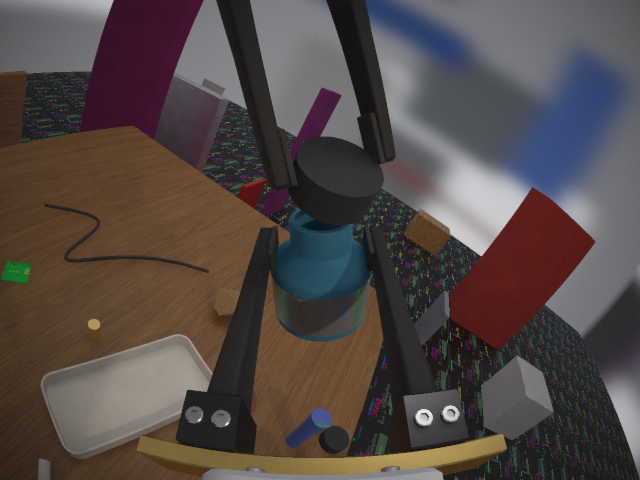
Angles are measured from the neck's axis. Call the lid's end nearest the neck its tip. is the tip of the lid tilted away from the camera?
yes

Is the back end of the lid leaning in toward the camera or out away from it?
toward

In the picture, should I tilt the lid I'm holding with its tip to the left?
No

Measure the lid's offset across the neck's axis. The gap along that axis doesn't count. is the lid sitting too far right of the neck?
yes

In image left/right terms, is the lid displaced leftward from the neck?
No

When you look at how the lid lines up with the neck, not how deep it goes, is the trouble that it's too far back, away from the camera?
No

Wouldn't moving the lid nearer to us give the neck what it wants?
No

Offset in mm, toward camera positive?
6.7 mm
